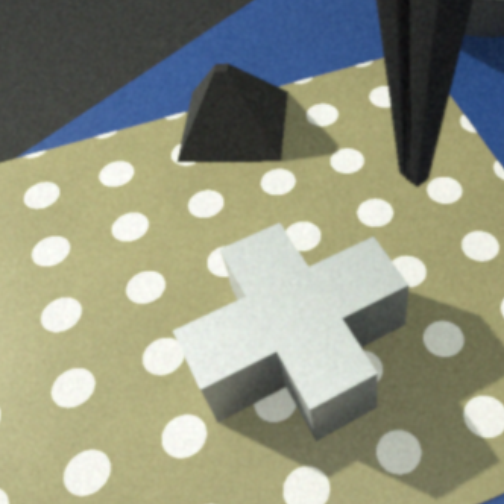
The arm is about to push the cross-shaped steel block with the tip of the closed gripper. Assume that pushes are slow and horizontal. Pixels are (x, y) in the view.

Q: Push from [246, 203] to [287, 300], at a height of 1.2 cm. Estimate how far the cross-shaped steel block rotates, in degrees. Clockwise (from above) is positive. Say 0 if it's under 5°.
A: 0
